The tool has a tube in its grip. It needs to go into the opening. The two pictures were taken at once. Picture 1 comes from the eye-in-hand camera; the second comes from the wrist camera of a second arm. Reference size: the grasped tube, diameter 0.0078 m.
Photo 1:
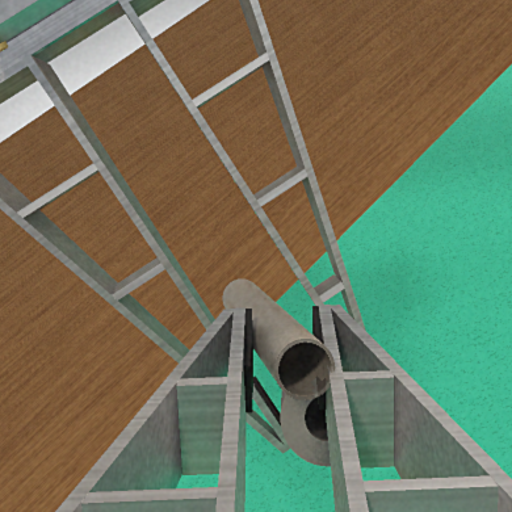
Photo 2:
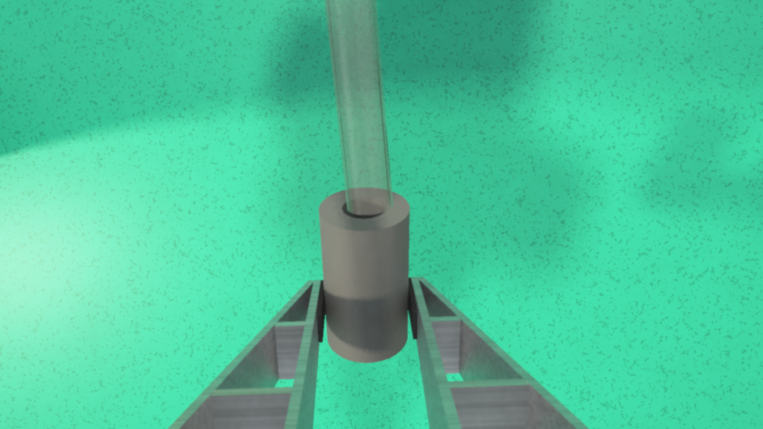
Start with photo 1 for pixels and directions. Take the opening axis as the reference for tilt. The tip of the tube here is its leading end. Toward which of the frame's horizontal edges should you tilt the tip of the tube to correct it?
Toward the bottom edge
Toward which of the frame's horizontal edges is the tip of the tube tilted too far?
Toward the top edge
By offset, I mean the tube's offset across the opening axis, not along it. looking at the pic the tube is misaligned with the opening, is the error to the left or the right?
to the left
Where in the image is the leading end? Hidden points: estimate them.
[241, 297]
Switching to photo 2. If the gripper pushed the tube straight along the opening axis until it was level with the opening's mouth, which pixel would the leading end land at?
[371, 290]
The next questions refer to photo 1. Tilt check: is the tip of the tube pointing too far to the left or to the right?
left
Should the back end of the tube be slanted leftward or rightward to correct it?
It should be slanted leftward.
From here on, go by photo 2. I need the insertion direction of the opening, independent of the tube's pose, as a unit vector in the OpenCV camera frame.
[0.01, 0.87, 0.49]
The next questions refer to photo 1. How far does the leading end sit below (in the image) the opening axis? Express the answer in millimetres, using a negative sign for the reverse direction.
-26.4
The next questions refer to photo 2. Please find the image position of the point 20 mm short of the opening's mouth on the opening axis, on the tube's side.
[362, 125]
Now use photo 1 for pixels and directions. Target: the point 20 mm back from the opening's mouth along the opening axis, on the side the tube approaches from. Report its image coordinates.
[331, 431]
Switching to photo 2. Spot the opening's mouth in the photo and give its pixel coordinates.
[364, 207]
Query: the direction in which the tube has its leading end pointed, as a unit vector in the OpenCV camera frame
[0.09, 0.93, 0.35]
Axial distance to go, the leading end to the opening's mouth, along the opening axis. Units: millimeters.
17.6 mm
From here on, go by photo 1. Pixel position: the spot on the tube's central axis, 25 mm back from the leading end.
[255, 313]
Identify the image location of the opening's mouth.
[327, 417]
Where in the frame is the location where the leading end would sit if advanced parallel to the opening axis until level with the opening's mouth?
[245, 296]
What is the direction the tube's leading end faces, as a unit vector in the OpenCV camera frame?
[-0.15, 0.02, 0.99]
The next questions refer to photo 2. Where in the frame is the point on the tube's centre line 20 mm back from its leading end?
[358, 89]
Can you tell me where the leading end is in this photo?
[370, 206]
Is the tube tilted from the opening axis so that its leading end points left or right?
right
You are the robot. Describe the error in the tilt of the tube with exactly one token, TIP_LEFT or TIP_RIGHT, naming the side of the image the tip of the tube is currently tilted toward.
TIP_RIGHT
